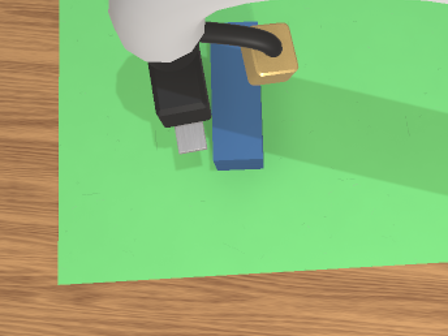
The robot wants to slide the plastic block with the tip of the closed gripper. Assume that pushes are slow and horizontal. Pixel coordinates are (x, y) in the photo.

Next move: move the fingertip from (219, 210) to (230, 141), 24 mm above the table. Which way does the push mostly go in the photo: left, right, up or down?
up

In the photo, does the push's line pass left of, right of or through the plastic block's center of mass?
Through it

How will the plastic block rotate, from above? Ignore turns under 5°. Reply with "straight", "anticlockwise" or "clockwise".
straight
